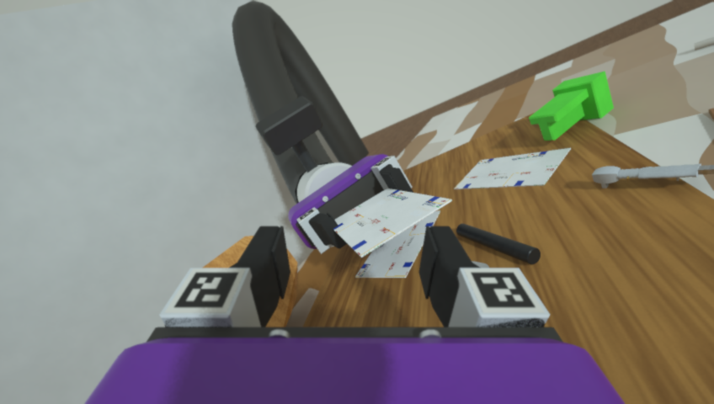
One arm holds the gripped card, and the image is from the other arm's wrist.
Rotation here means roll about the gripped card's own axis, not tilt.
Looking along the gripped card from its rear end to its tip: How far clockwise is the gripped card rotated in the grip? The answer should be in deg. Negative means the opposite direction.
-5

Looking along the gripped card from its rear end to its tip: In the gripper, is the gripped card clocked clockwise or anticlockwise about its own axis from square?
Anticlockwise

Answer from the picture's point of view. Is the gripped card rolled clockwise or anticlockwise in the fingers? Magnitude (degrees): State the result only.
Clockwise, 5°

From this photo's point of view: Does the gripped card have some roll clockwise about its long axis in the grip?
Yes

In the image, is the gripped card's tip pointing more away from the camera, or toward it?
Toward
